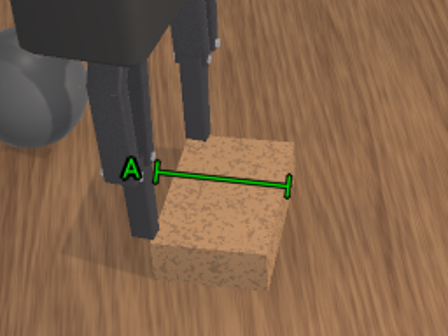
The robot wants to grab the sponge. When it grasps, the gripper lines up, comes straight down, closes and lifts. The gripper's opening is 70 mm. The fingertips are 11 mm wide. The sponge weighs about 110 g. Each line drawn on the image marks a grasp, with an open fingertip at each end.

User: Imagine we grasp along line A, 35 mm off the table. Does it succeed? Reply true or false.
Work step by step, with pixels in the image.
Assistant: Open fingertips: (156, 171) and (288, 186)
Way in: clear.
Between the pads: nothing. They close 10 mm short of it.
Answer: false
